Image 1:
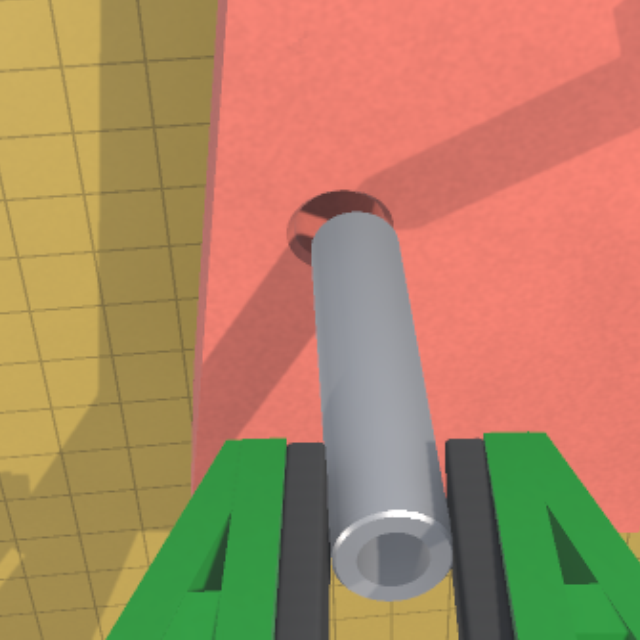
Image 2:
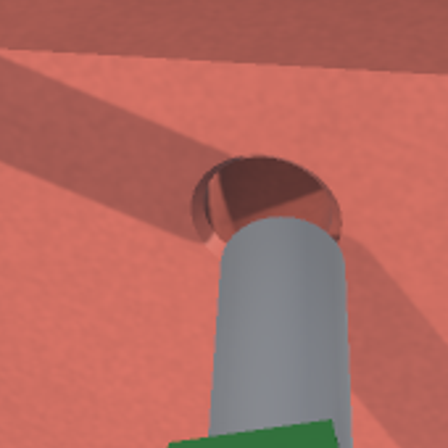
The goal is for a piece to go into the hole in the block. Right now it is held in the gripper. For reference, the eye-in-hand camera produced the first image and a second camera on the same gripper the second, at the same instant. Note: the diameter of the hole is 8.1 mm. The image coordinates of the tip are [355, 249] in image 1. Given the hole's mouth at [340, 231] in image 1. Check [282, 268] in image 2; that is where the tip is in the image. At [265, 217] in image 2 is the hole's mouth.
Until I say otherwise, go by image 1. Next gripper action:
Swing the piece's back end 8° away from the camera, pivoting on its tip. Move the piece 1.1 mm left and 1.3 mm away from the camera. Then slide it straight in.
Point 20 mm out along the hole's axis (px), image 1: [365, 427]
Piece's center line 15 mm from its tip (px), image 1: [371, 379]
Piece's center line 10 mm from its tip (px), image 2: [280, 385]
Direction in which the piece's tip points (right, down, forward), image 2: [0.07, -0.40, 0.91]
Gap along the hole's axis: 3.7 mm
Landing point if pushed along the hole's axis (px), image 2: [290, 228]
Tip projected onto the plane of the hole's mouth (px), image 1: [350, 218]
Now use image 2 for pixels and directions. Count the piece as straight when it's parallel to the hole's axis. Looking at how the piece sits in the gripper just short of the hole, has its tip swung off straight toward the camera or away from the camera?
Its tip has swung 4° away from the camera.
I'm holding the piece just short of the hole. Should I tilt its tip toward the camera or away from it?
Toward the camera.
